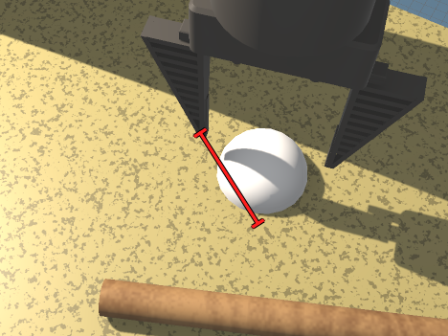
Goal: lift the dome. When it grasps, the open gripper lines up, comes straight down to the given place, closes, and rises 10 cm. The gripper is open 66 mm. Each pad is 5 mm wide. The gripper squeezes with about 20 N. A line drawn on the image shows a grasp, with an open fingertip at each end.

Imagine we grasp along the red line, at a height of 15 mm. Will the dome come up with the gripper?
No.
